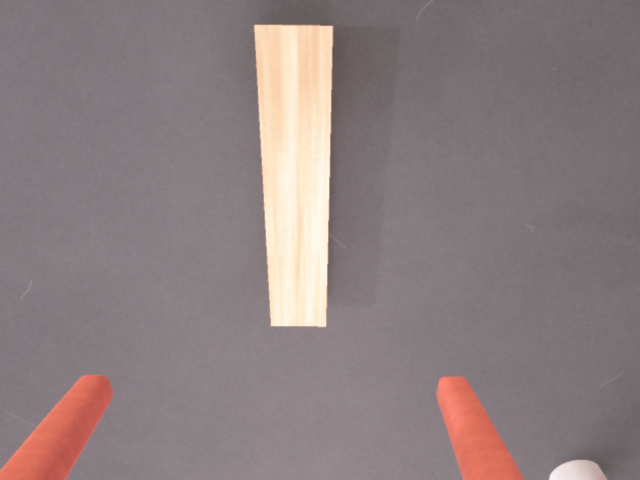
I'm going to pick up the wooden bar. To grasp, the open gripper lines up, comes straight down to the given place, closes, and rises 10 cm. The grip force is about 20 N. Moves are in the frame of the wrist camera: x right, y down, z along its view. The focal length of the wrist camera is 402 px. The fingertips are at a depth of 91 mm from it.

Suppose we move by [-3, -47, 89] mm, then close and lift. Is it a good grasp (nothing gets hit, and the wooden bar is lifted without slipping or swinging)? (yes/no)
no

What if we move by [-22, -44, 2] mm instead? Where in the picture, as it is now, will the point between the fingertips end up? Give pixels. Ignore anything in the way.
[179, 192]

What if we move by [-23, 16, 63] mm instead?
[232, 369]
